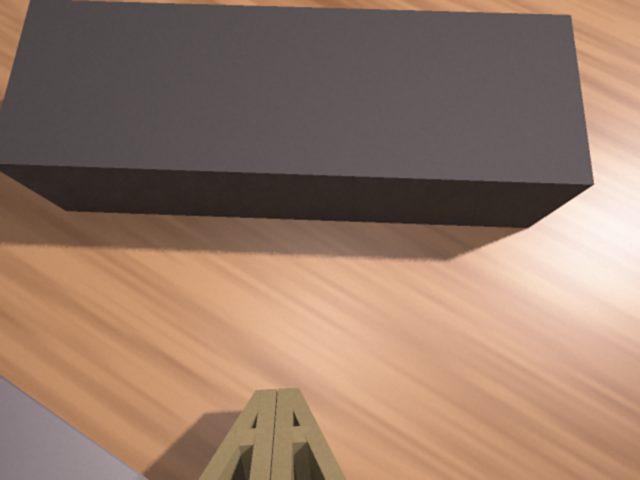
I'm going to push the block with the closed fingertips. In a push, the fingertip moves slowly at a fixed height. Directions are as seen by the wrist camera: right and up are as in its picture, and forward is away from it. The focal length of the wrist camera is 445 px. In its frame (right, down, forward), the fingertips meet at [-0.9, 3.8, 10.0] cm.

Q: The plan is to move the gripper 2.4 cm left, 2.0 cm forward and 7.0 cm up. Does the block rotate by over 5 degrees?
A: Yes
